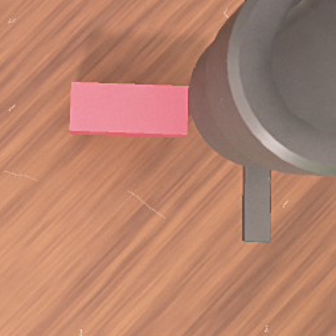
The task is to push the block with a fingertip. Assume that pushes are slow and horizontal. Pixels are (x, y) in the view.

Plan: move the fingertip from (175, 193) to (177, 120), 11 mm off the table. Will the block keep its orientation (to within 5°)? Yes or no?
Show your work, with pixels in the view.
In the view, it goes mostly up.
The center of mass is at (126, 111).
The push's line passes right of the center of mass.
Pushing up, right of the center of mass, turns it counterclockwise.
Answer: No
